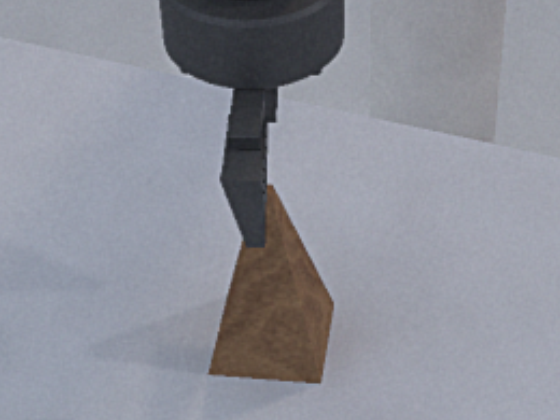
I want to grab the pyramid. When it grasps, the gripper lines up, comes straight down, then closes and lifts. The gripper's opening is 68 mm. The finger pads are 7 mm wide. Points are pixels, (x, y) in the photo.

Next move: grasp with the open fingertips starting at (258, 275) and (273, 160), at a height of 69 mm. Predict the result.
It's held firmly, and lifts cleanly.
